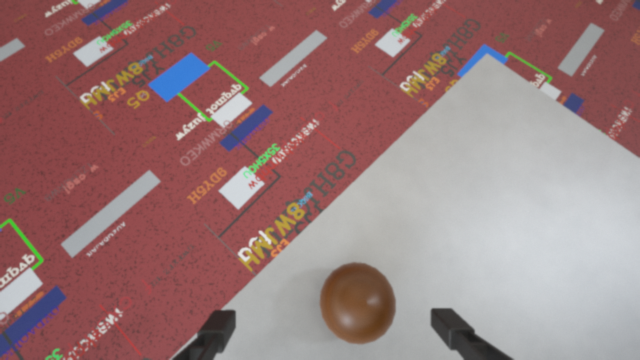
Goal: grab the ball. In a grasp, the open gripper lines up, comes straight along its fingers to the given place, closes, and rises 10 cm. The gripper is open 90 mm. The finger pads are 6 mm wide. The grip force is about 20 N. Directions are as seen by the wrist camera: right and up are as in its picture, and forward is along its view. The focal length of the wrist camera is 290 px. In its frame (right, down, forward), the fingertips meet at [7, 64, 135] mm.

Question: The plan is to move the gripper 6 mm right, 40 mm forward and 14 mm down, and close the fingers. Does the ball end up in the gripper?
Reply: Yes
